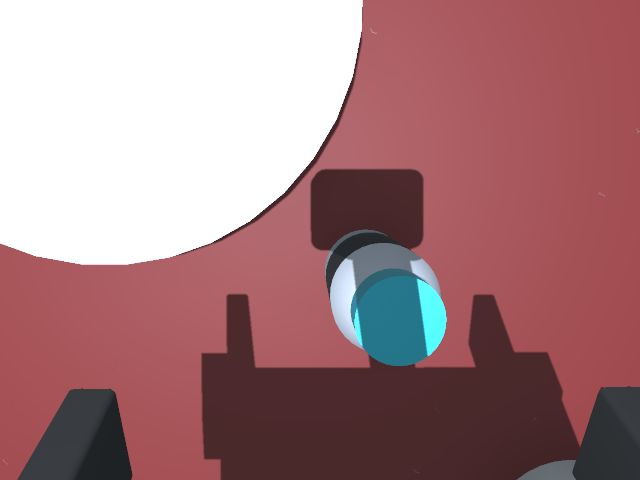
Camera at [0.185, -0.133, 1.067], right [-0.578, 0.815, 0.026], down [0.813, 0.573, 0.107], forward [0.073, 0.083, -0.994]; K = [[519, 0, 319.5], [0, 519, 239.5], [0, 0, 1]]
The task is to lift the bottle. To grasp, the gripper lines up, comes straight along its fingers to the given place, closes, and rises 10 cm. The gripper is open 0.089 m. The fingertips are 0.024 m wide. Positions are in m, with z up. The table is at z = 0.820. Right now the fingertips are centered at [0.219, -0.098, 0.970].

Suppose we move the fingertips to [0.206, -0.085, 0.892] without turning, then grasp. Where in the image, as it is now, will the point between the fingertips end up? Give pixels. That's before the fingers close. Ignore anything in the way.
[386, 314]

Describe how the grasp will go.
It's held firmly, and lifts cleanly.

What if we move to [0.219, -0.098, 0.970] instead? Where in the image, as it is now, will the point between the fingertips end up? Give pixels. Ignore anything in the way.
[356, 427]

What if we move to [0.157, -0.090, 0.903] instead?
[467, 190]

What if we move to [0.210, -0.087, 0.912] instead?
[381, 336]

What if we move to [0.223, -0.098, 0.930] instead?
[331, 369]

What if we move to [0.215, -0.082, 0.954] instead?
[413, 421]

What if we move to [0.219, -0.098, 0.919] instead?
[339, 346]

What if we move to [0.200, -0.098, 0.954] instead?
[397, 328]
